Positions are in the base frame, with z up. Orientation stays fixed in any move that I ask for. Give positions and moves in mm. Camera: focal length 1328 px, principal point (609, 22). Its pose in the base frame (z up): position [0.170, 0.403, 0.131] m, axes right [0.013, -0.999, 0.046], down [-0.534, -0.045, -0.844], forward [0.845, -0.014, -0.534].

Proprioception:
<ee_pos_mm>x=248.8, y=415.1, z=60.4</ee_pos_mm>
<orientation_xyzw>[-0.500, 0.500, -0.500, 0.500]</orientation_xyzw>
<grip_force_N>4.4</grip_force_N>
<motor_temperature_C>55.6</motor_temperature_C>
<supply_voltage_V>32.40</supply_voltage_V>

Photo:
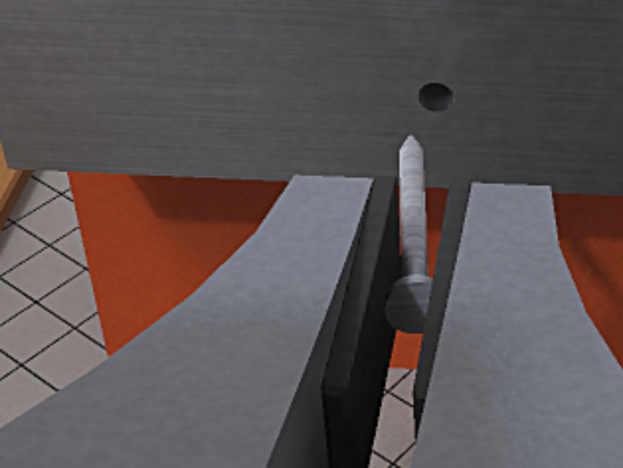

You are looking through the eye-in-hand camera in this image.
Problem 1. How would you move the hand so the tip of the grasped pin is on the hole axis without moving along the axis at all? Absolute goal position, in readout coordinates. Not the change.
x=248.8, y=413.8, z=59.1
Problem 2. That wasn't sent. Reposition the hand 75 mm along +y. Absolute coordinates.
x=248.8, y=490.1, z=60.4
